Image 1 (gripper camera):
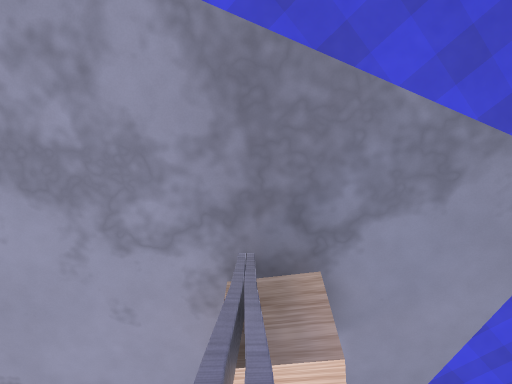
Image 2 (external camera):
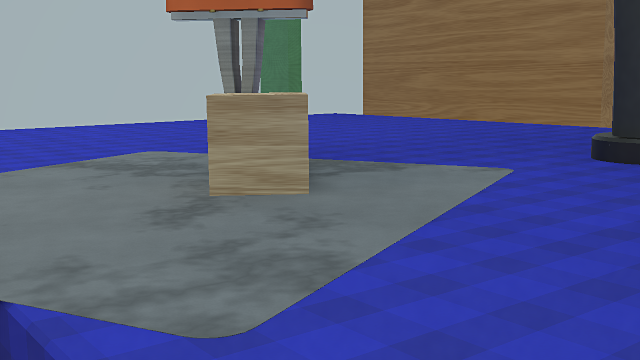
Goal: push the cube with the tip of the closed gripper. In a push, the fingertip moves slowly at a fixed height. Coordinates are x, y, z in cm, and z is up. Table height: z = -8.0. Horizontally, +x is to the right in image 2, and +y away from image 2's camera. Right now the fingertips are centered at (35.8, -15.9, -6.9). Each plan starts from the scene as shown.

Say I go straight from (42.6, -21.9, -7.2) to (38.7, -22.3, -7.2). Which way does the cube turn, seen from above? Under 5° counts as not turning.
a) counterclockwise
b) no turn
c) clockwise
c

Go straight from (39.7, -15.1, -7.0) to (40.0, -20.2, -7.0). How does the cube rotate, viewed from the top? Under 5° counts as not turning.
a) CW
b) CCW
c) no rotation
a

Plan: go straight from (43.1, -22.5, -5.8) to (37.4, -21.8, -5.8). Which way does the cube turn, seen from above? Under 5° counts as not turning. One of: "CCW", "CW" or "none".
CW

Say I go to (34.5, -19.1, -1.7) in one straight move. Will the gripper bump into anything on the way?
Yes.

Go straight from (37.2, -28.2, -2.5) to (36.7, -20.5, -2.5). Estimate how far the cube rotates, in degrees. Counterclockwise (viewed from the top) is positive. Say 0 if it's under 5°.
-18

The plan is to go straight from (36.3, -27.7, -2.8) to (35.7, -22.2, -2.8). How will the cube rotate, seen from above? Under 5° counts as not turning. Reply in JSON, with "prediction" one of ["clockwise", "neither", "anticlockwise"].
{"prediction": "clockwise"}

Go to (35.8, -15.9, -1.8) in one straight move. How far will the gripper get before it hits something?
All the way

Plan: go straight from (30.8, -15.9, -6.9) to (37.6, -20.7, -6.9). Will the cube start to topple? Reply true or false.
false

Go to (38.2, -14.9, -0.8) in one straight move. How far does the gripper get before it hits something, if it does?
All the way

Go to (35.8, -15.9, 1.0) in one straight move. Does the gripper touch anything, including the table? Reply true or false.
false
